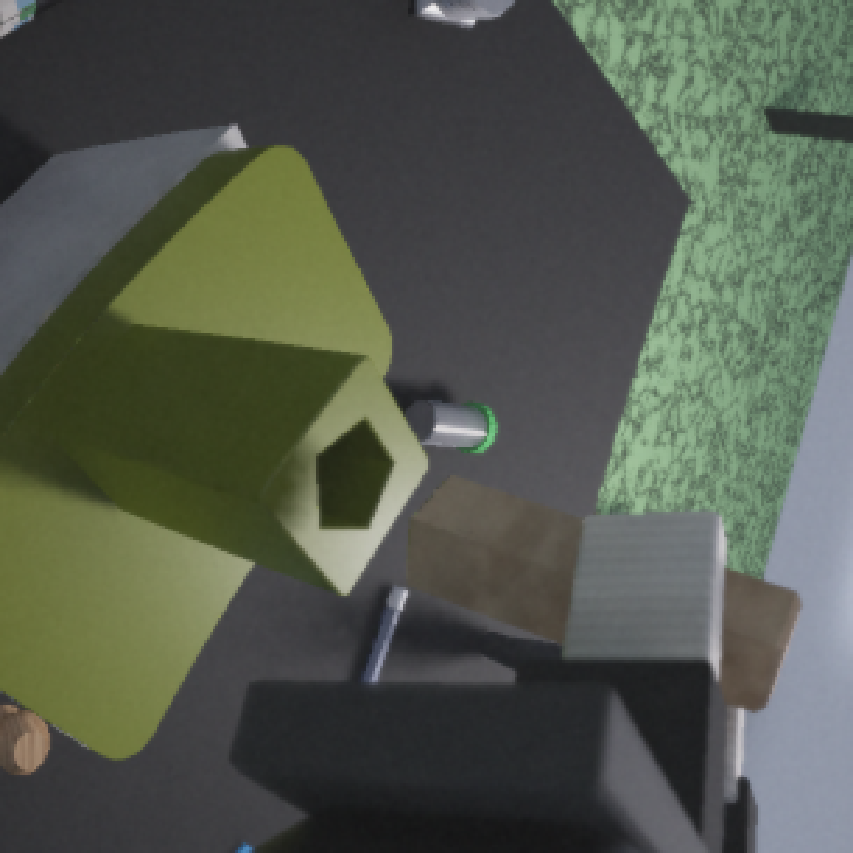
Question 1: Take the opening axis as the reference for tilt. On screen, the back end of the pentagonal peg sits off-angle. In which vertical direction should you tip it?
Up

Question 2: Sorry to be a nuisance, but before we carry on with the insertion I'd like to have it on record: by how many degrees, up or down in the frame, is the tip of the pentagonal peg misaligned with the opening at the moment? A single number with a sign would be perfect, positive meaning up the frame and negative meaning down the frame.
+3°

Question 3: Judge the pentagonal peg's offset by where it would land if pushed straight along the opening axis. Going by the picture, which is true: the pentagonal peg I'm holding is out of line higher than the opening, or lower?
lower

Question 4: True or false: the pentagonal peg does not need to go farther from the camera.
True

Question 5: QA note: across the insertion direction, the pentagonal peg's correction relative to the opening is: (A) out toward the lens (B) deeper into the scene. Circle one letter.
A

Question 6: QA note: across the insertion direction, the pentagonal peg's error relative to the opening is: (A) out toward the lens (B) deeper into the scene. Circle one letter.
B

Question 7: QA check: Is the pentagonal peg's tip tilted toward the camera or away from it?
The tip is tilted 11° toward the camera.

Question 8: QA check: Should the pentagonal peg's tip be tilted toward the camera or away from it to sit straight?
The tip should be tilted 11° away from the camera.
